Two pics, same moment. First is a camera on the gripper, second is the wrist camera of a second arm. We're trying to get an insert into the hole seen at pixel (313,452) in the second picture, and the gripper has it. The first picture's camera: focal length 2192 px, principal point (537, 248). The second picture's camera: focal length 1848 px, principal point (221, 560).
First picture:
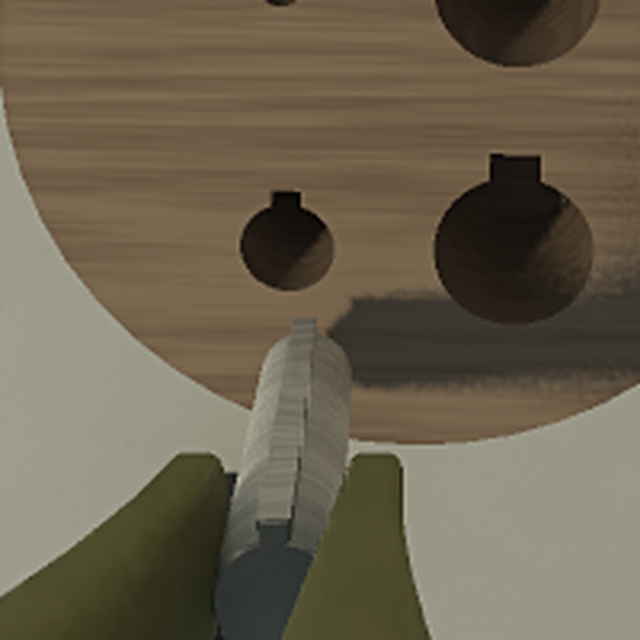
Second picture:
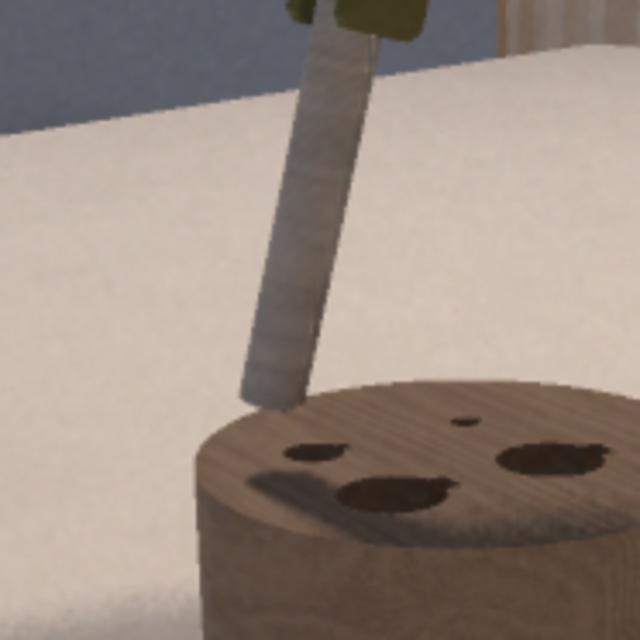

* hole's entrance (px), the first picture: (287, 248)
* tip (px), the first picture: (306, 375)
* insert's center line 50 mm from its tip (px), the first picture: (285, 527)
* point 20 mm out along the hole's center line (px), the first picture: (263, 331)
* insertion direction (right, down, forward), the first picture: [0.00, -0.39, 0.92]
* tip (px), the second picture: (267, 403)
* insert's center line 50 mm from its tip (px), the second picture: (336, 64)
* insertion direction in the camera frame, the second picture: [0.04, 0.93, 0.37]
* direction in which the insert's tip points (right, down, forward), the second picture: [-0.19, 0.93, 0.33]
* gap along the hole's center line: 10.3 mm
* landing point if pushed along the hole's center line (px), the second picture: (269, 468)
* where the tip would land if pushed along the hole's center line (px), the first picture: (316, 331)
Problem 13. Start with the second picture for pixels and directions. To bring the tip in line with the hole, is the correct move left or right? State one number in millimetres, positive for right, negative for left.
6.9
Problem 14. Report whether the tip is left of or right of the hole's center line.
left
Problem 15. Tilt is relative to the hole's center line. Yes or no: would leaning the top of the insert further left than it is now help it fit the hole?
yes
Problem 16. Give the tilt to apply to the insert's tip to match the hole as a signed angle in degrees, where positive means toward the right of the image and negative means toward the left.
+13°
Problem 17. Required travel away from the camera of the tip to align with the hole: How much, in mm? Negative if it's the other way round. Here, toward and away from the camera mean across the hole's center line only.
6.8
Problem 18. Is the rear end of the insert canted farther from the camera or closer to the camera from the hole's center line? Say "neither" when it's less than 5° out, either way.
neither
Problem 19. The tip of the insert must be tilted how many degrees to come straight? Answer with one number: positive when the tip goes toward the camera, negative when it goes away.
-2°
